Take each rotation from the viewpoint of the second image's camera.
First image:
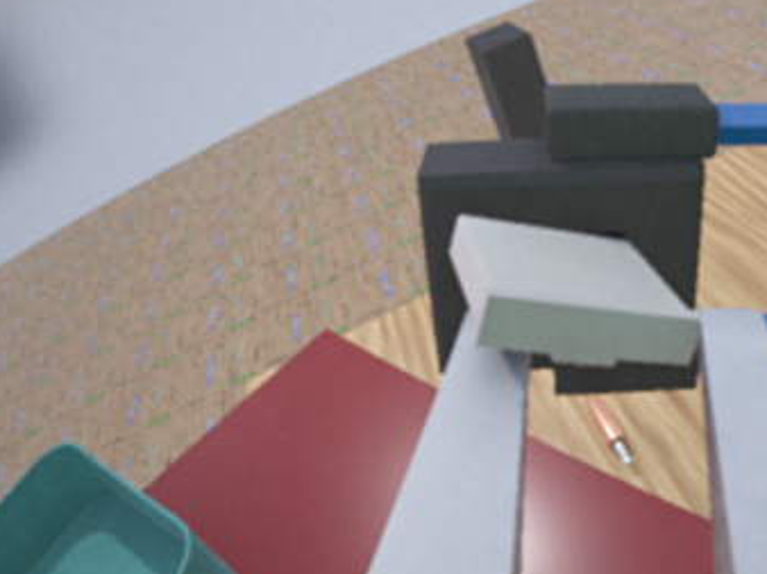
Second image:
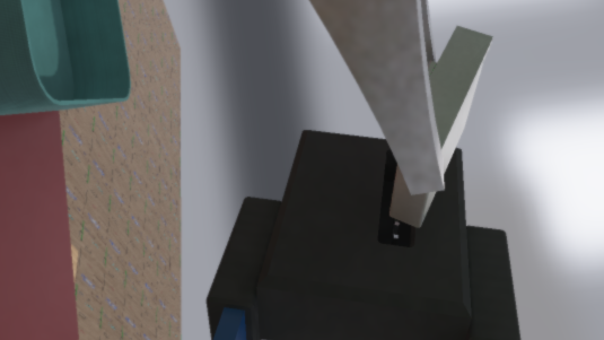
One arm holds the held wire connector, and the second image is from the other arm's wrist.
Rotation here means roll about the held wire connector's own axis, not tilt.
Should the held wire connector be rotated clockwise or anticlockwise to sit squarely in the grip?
anticlockwise
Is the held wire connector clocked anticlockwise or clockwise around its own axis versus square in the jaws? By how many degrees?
clockwise, 17.5°
